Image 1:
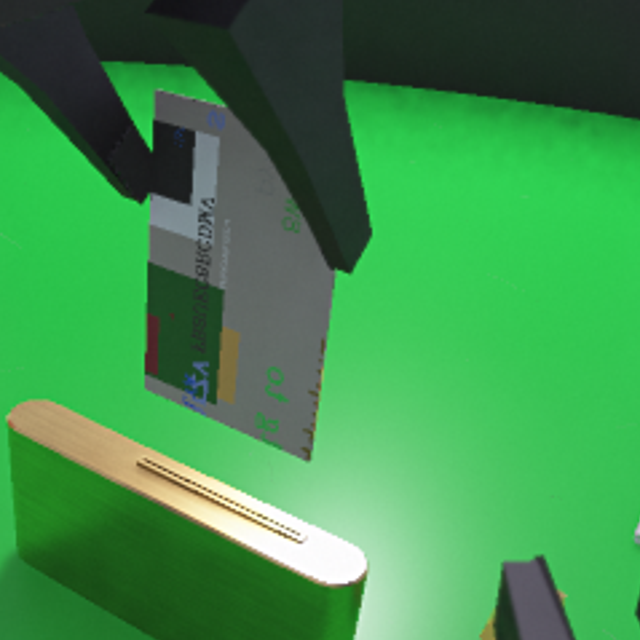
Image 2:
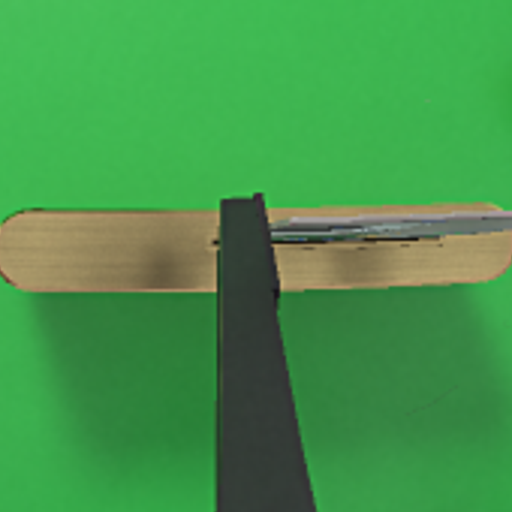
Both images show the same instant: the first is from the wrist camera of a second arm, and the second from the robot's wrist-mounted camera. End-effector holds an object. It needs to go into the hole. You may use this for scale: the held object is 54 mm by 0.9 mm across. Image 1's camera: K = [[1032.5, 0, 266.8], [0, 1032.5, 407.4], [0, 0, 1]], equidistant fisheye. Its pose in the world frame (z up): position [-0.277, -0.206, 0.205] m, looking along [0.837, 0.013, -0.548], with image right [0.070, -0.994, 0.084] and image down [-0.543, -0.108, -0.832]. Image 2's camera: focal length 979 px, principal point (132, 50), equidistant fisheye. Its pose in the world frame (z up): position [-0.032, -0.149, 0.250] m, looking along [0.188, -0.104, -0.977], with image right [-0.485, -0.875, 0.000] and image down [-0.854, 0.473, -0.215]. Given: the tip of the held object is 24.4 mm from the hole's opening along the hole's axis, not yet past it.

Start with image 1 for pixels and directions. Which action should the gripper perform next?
It's lined up and straight, so guide it straight in.
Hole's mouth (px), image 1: (218, 495)
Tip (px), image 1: (224, 424)
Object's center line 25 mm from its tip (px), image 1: (230, 343)
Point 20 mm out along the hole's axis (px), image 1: (223, 437)
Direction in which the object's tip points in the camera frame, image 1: [-0.08, 0.83, 0.55]
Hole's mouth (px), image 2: (328, 240)
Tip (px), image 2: (351, 236)
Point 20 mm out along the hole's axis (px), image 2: (347, 237)
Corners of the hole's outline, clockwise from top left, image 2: (216, 239), (436, 234), (436, 239), (216, 245)
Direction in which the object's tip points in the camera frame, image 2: [0.00, 0.21, 0.98]
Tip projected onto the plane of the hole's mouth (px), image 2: (328, 239)
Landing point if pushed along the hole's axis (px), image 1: (219, 495)
